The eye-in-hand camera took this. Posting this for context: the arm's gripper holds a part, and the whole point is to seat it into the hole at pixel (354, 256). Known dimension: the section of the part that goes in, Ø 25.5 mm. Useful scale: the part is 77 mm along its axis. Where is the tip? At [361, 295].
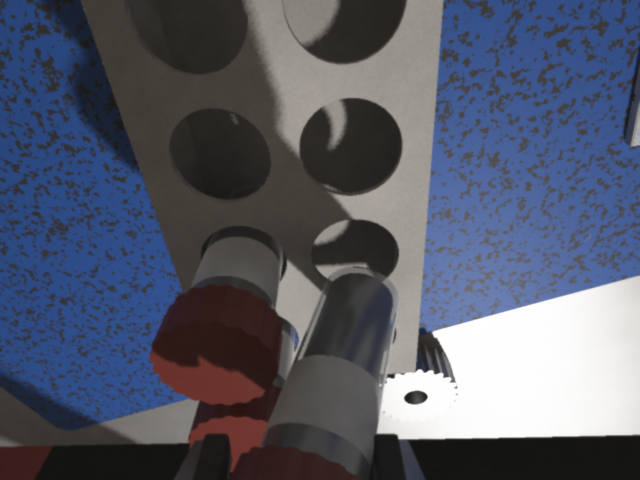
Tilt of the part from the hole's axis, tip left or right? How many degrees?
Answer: Right, 14.1°

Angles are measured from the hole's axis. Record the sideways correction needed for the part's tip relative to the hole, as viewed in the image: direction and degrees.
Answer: Left, 14.1°

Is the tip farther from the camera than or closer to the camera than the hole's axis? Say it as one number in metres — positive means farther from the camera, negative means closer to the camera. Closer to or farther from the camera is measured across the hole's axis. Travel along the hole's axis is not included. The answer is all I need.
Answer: +0.0131

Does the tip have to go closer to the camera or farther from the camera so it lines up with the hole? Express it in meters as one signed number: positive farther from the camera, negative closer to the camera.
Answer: -0.0131
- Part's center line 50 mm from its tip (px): [322, 430]
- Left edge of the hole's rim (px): [311, 259]
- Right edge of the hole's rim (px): [399, 253]
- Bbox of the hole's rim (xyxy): [311, 219, 398, 289]
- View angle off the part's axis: 42.7°
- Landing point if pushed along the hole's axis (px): [360, 286]
